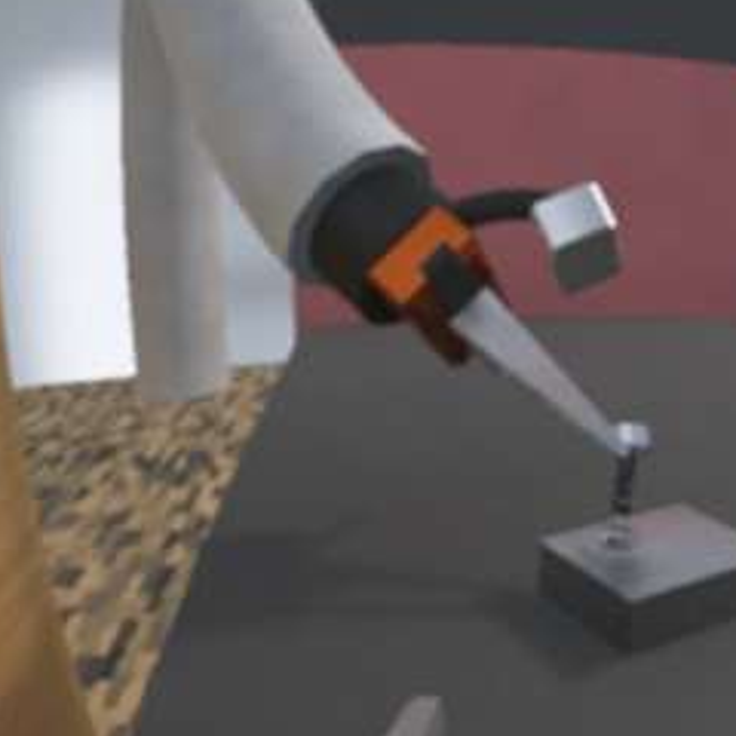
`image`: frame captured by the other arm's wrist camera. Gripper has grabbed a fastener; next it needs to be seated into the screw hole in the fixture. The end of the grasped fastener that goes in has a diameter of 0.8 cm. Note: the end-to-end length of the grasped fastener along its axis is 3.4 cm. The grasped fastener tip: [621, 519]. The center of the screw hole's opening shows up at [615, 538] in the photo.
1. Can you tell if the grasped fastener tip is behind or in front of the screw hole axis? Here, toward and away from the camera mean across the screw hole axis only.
Behind

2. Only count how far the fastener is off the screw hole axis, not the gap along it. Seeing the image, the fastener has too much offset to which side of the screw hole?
The right

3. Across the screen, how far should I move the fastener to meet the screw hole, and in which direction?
1.7 mm to the left

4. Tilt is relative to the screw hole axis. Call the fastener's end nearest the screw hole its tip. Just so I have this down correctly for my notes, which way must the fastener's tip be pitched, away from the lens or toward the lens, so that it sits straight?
Away

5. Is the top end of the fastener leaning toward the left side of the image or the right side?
Right side

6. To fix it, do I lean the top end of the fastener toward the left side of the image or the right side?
Left side

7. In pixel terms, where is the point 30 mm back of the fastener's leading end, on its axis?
[630, 439]

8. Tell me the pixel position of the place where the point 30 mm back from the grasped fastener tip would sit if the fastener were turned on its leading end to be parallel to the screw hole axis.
[625, 440]

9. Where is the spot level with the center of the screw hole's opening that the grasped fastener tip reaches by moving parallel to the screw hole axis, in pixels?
[620, 524]
